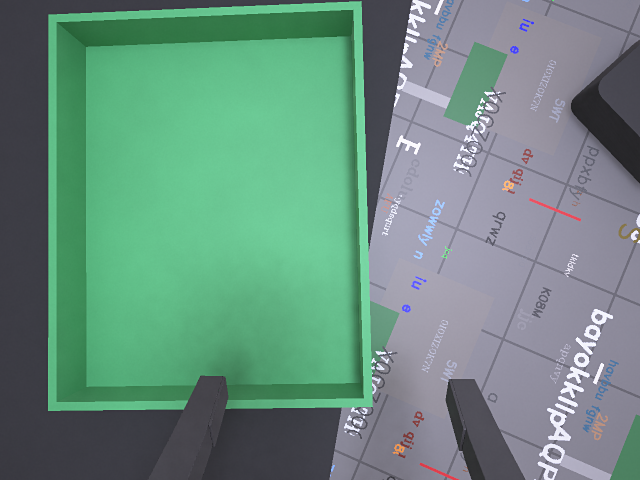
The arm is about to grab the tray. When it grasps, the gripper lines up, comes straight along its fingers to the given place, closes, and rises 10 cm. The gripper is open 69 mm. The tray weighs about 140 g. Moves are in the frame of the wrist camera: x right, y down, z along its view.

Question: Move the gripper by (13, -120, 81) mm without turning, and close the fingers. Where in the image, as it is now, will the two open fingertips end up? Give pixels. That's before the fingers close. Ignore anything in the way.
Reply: (286, 91) and (426, 90)

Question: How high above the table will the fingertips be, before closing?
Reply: 21 mm

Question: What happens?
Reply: It's held firmly, and lifts cleanly.

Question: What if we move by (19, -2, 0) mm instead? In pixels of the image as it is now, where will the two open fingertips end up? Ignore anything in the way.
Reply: (286, 380) and (507, 383)

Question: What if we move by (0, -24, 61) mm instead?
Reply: (254, 289) and (408, 290)

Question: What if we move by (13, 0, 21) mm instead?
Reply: (274, 368) and (467, 370)
